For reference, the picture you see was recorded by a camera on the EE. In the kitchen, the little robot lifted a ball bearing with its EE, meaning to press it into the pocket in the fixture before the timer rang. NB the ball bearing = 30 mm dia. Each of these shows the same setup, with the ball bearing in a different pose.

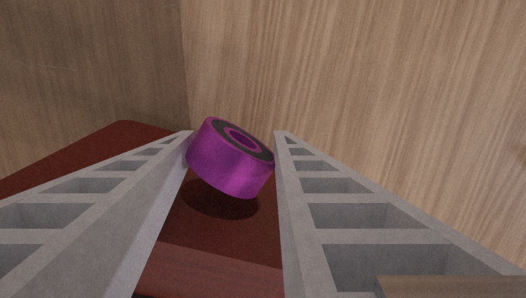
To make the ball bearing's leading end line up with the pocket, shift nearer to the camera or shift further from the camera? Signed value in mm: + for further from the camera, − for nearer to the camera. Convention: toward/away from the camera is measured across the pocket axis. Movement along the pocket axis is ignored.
3.4
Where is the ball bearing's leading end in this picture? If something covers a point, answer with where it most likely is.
[222, 171]
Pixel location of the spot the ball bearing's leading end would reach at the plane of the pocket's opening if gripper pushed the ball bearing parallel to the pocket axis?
[215, 198]
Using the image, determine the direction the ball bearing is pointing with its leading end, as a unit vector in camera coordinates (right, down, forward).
[-0.54, 0.81, 0.23]

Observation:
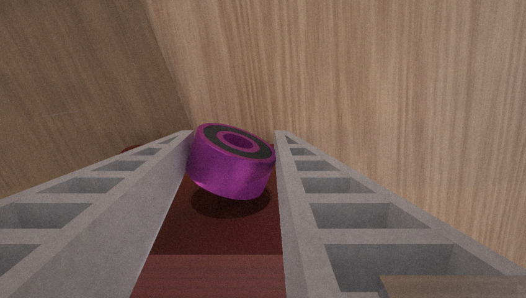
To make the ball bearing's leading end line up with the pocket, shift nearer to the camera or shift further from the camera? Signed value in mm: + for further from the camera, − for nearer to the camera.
2.7
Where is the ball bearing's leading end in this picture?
[225, 175]
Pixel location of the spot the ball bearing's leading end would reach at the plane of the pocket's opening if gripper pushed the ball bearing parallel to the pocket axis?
[226, 198]
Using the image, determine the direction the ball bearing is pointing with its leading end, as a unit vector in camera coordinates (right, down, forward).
[-0.35, 0.88, 0.32]

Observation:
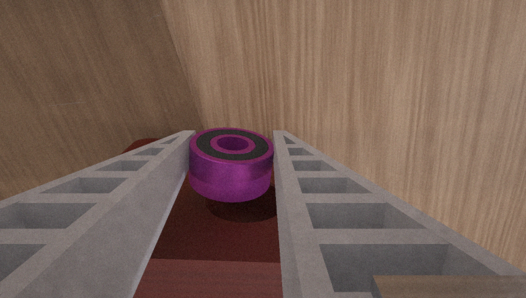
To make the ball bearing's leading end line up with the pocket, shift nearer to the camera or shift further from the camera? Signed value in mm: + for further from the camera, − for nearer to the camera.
0.1
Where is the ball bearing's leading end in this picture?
[230, 178]
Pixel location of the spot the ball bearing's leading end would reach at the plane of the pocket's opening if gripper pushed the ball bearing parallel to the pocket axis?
[230, 197]
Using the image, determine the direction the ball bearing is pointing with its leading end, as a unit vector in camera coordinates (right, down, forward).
[-0.11, 0.90, 0.42]

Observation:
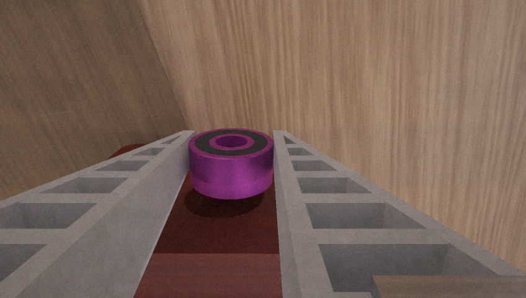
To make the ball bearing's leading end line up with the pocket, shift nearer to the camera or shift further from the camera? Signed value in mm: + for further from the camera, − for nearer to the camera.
4.8
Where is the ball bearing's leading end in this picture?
[232, 177]
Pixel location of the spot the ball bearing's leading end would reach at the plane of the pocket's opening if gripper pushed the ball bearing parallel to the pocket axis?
[233, 200]
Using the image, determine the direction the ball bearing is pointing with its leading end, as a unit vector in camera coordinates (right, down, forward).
[-0.02, 0.93, 0.37]

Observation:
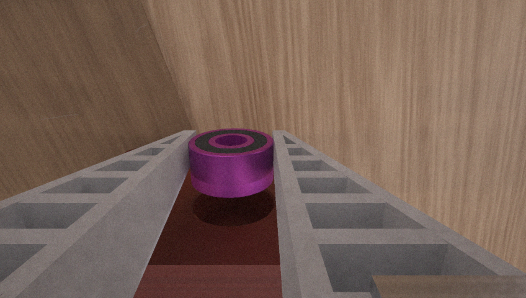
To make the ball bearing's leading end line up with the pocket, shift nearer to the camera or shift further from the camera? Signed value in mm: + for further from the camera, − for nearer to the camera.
0.0
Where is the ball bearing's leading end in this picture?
[232, 177]
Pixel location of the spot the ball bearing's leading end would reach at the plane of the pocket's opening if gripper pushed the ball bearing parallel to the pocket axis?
[233, 201]
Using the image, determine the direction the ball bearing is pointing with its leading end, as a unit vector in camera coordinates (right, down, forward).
[0.00, 0.94, 0.34]

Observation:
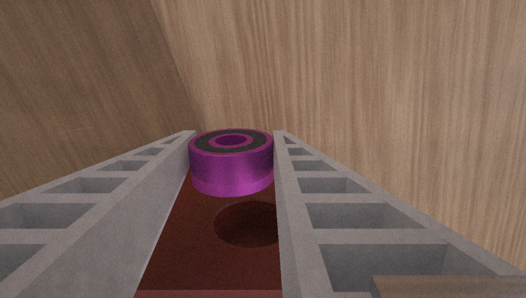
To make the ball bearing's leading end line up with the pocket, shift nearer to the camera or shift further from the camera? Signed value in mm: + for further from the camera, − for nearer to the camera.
-0.7
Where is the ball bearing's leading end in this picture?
[233, 177]
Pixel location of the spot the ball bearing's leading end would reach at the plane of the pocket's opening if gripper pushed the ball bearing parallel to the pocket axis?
[235, 219]
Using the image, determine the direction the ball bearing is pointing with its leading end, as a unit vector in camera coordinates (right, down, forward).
[0.03, 0.94, 0.34]
